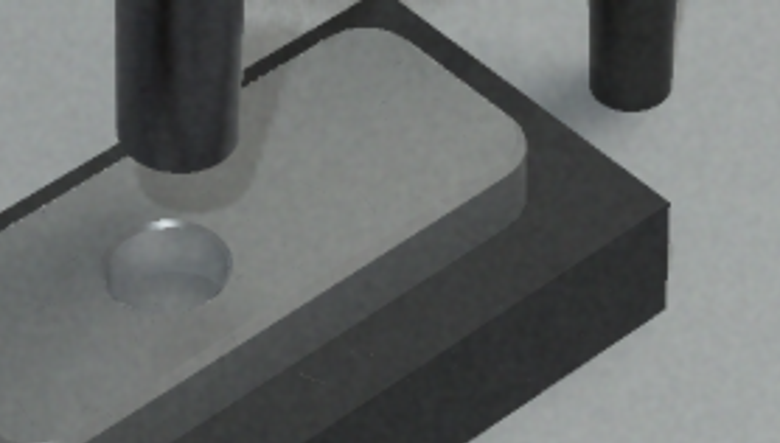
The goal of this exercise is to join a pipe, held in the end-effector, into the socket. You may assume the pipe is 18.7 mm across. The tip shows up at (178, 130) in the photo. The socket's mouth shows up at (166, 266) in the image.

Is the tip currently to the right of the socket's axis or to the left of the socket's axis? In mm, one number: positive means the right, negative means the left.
4.3
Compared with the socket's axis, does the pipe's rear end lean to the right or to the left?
right
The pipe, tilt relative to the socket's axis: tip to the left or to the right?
left
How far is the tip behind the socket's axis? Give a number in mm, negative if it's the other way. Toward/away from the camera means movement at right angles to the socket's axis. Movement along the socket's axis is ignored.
7.9
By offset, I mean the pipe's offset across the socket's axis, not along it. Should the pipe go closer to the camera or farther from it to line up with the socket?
Closer
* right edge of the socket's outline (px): (227, 260)
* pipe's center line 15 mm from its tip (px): (178, 55)
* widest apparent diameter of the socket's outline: 123 px
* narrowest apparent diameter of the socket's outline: 86 px
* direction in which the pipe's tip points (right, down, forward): [-0.11, 0.61, 0.79]
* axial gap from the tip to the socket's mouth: 20.5 mm
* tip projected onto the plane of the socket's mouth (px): (189, 228)
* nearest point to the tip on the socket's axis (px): (153, 169)
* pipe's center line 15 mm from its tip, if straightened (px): (169, 54)
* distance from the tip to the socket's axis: 9.0 mm
